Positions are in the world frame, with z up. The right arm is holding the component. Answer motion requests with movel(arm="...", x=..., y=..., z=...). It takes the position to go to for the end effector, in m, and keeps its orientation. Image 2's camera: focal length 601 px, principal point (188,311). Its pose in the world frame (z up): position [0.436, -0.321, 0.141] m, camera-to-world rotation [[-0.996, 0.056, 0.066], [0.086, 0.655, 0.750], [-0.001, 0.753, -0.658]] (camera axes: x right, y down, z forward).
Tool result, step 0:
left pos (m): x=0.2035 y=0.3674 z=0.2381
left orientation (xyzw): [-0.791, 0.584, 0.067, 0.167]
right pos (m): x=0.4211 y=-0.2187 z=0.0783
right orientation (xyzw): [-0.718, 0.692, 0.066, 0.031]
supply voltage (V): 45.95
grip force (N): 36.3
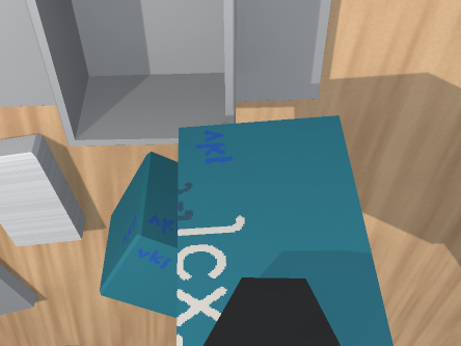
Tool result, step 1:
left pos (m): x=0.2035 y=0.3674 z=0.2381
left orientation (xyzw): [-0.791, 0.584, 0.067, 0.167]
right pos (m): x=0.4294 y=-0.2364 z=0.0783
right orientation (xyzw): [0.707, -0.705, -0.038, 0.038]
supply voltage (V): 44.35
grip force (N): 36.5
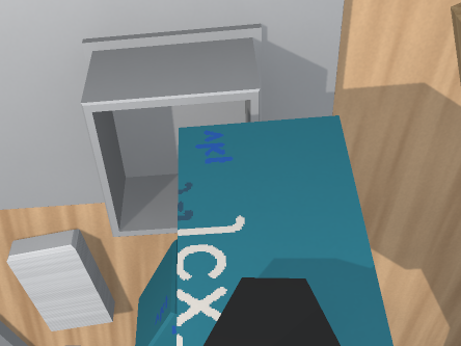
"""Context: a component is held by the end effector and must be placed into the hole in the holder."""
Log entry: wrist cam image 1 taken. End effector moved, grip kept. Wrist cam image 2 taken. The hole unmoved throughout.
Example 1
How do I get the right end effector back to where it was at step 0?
movel(arm="right", x=0.4211, y=-0.2187, z=0.0783)
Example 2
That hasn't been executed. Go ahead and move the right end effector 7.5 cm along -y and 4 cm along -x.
movel(arm="right", x=0.3894, y=-0.3114, z=0.0783)
